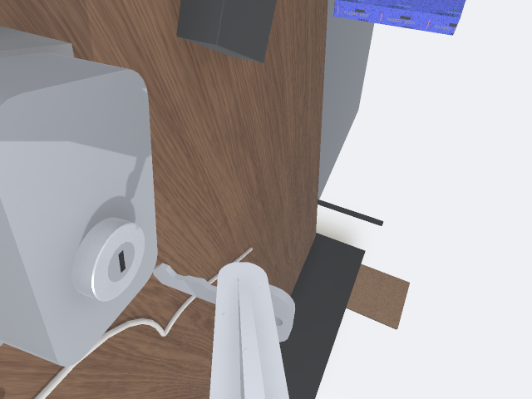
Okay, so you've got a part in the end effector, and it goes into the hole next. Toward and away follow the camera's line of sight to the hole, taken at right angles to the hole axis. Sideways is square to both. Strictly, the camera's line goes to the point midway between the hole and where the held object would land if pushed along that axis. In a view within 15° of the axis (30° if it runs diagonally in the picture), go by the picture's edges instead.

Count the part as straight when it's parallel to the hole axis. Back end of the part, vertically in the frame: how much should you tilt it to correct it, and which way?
2°, up
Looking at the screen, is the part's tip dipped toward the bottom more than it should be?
No
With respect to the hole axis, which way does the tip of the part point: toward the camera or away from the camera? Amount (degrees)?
Away, 6°
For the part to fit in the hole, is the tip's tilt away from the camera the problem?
Yes
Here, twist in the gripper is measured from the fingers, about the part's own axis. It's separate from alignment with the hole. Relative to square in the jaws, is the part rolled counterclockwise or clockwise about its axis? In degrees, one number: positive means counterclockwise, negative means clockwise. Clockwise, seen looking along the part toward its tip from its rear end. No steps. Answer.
10
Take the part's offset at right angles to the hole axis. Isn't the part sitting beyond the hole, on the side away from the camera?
Yes
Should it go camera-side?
Yes.
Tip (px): (154, 270)
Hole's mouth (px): (121, 261)
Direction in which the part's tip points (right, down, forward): [-0.93, -0.25, 0.28]
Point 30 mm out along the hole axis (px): (201, 287)
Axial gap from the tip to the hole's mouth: 11.8 mm
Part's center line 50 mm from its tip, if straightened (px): (294, 315)
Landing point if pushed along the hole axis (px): (124, 261)
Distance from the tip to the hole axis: 1.8 mm
